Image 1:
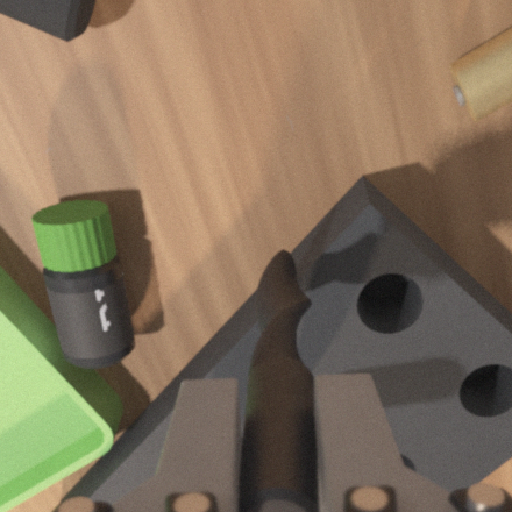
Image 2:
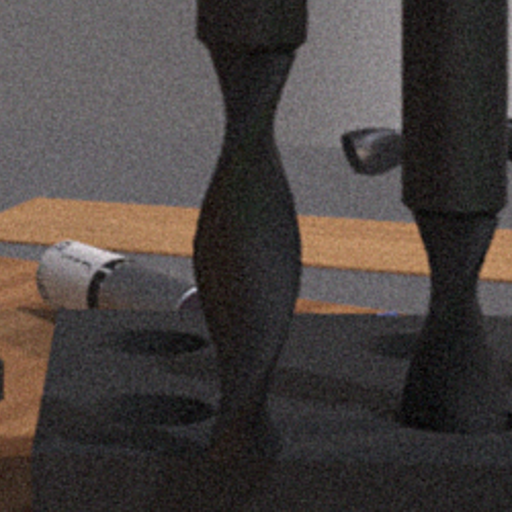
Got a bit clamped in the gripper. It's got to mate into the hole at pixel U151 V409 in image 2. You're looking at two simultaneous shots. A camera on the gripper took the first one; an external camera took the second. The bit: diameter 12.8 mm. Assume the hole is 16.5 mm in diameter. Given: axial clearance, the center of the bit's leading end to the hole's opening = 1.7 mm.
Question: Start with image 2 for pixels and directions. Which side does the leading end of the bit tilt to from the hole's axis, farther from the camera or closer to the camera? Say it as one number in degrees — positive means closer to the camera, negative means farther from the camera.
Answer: 1
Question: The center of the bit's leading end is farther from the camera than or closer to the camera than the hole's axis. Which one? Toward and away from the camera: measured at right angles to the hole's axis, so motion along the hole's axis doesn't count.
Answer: closer
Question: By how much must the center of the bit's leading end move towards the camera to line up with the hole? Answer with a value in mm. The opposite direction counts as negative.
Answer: -25.2
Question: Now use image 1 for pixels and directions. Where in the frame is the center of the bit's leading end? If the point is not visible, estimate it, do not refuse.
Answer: [284, 274]
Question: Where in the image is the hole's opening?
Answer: [389, 304]
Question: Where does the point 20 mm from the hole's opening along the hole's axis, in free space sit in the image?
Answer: [398, 341]
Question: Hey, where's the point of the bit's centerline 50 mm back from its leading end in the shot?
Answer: [281, 386]
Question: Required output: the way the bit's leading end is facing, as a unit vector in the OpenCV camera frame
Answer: [0.03, -0.58, 0.81]
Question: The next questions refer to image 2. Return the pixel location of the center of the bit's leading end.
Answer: [243, 453]
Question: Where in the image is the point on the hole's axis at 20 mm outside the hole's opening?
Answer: [150, 259]
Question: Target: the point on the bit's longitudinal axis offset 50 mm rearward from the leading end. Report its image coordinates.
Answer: [251, 37]
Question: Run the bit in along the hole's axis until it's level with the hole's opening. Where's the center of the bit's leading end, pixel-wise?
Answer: [243, 467]
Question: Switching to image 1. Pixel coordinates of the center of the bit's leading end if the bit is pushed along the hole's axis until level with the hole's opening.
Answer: [284, 271]
